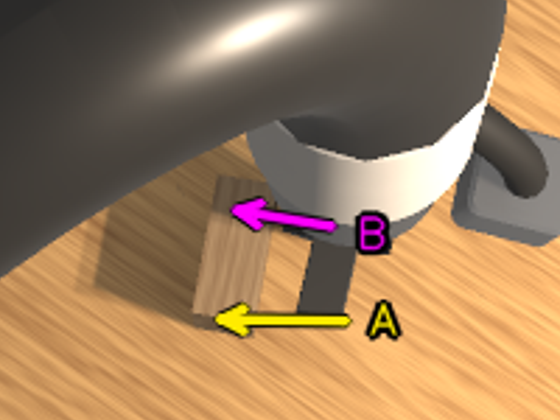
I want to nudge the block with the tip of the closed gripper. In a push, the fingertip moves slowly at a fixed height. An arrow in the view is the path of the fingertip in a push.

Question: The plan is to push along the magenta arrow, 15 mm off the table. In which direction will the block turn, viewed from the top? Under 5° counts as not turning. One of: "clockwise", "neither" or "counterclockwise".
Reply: counterclockwise
